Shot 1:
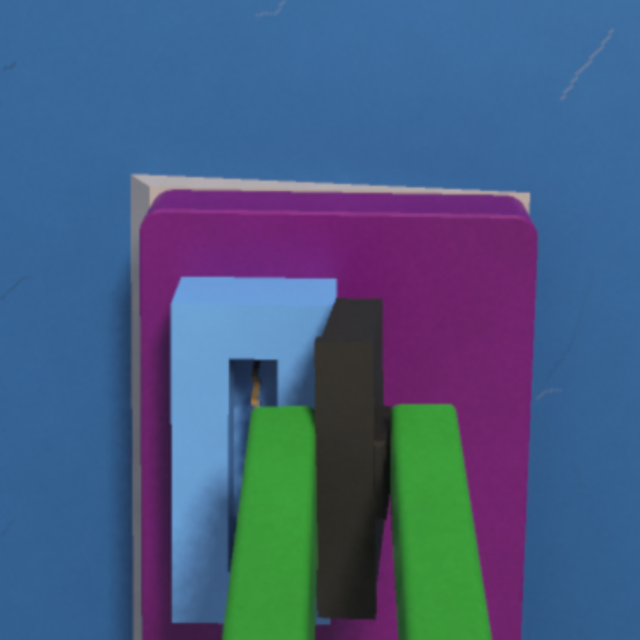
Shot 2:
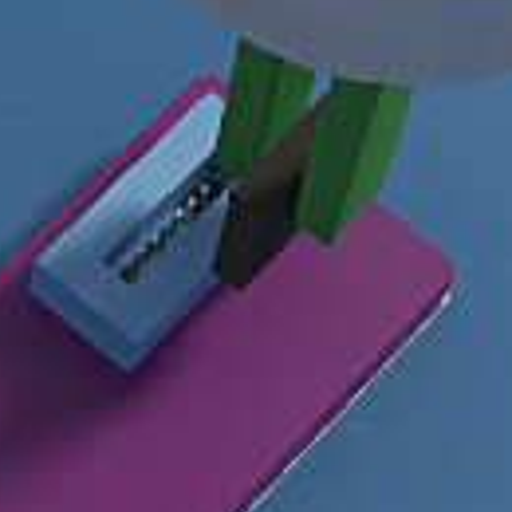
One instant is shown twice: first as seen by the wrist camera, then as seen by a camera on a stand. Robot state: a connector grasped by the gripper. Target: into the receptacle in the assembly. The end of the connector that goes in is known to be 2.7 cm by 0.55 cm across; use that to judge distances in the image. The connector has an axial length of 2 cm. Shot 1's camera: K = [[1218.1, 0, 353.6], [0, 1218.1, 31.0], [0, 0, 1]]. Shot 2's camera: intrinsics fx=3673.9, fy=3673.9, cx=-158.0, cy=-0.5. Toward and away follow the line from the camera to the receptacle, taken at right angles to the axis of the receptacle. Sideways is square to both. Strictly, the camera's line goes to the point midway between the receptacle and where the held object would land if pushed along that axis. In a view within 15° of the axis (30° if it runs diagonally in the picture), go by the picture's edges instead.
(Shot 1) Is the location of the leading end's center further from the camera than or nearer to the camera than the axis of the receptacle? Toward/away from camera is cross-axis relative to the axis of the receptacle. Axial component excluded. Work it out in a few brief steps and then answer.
Shot 1: leading end at (360, 410), receptacle at (252, 467)
Shot 2: leading end at (278, 228), receptacle at (174, 214)
Let g be the gap along the axis, d the offset away from shot 1's camera, and s the offset to the right in shot 1
s ≈ 12.4 mm
In shot 1 it looks -7.9 mm out along the axis: 0.47 g + 0.88 d - 0.07 s = -7.9
In shot 2 it looks 3.0 mm out along the axis: 0.51 g - 0.77 d - 0.38 s = 3.0
Solving: g = 1.7 mm, d = -8.9 mm
Final answer: nearer
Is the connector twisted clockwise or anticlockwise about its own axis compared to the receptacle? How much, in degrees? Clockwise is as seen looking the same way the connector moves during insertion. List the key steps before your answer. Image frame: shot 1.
Across its leading end, its midline runs from (337, 410) to (383, 411)
Matched to the receptacle, that would run from (337, 409) to (383, 411)
So it's rolled about 2° anticlockwise
Final answer: anticlockwise, 2°
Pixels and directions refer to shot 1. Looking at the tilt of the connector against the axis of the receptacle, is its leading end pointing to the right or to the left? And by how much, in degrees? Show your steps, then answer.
Leading end at (360, 410)
20 mm back along its center line: (345, 479)
If it were straight, that would be at (362, 499)
The difference has a component of 18.8 px to the left
At about 9.82 px/mm, that's 18.8 / 9.82 = 1.9 mm
Its back end leans asin(1.9 / 20) = 5° that way, so its leading end points to the right
Final answer: right, 5°
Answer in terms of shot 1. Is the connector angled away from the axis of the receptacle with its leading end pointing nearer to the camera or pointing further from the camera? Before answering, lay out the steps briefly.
If it were straight, the connector would be seen about 26° from end-on
It's seen about 20° from end-on
Its back end leans 26 - 20 = 6° nearer to the camera, so its leading end points further from the camera
Final answer: further
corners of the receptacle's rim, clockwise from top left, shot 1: (228, 358), (278, 359), (275, 572), (227, 572)
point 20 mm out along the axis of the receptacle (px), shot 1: (237, 562)
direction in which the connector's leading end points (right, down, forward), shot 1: [0.08, -0.04, 1.00]
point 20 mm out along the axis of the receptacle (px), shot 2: (197, 147)
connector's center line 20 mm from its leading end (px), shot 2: (302, 145)
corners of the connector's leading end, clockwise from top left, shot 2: (314, 165), (345, 185), (240, 293), (209, 272)
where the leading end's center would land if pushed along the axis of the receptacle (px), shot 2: (276, 234)
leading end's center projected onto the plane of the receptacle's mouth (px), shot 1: (360, 404)
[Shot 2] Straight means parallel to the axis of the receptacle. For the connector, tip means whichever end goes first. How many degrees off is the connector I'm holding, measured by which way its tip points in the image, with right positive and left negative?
3°
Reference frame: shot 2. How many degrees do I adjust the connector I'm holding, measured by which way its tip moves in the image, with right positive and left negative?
-3°
